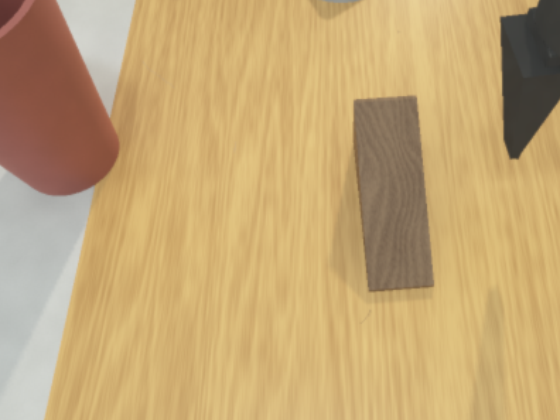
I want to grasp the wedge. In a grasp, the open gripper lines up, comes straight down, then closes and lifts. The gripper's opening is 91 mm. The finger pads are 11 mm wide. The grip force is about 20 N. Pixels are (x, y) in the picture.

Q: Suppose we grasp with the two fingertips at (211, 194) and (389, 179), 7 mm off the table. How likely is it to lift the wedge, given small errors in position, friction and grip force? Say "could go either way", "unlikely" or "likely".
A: unlikely
